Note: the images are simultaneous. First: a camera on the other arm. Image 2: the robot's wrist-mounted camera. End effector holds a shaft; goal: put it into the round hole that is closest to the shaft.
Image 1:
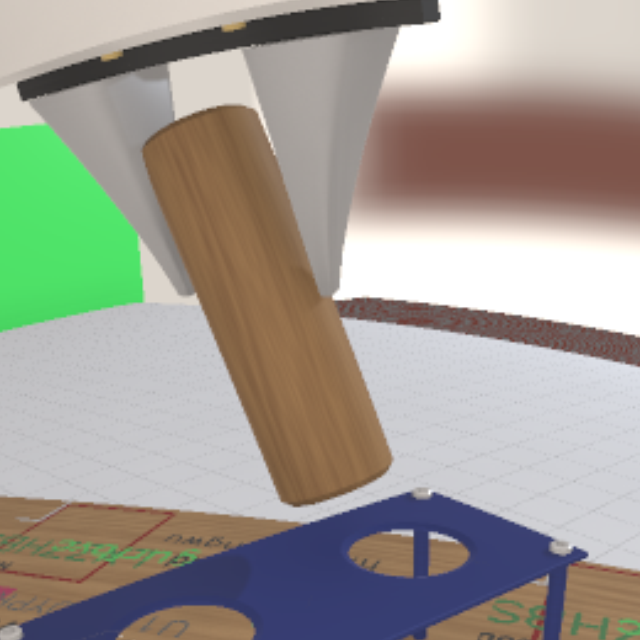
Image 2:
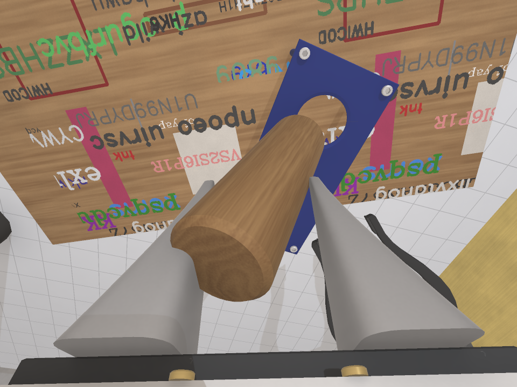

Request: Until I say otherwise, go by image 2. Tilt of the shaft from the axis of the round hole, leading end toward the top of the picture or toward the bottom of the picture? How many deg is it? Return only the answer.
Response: 3° up

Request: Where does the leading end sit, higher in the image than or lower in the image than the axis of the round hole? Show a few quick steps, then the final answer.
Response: Leading end at x=297, y=140, round hole at x=321, y=122
Gap along the axis ≈ 16.9 mm
Pushed straight in, it lands at x=293, y=132
Its miss has a component of 10.4 px toward the bottom of the picture
Scale that way ≈ 1.57 px/mm
Offset = 10.4 / 1.57 = 6.6 mm
Final answer: Lower

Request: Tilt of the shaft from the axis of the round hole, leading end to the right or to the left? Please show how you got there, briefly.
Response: Leading end at x=297, y=140
50 mm back along its center line: x=272, y=179
If it were straight, that would be at x=314, y=178
The difference has a component of 40.8 px to the left
At about 2.37 px/mm, that's 40.8 / 2.37 = 17.2 mm
Its tail end leans asin(17.2 / 50) = 20° that way, so its leading end points to the right
Final answer: Right
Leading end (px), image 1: x=339, y=485
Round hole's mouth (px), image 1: x=408, y=547
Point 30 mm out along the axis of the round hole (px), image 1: x=409, y=439
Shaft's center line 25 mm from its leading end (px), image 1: x=304, y=396
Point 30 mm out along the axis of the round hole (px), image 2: x=334, y=136
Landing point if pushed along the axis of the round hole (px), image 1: x=341, y=544
